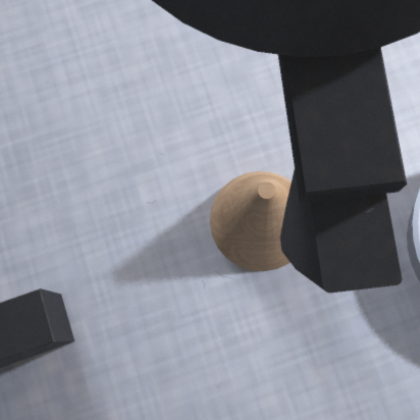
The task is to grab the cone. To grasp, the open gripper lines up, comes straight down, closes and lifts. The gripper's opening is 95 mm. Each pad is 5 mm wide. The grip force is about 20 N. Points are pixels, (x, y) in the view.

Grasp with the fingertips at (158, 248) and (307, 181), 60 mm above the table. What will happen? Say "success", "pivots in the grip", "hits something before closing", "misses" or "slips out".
success
